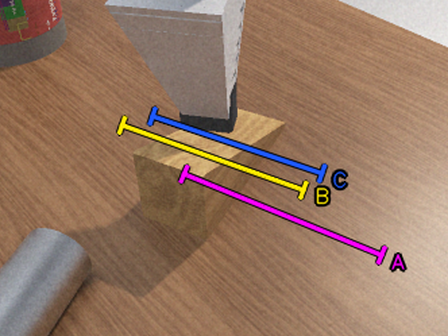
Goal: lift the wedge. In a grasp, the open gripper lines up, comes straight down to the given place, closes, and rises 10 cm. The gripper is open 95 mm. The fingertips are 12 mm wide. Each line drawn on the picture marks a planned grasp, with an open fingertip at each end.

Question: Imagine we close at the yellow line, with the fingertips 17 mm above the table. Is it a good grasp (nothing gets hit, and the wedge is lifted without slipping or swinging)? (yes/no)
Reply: yes
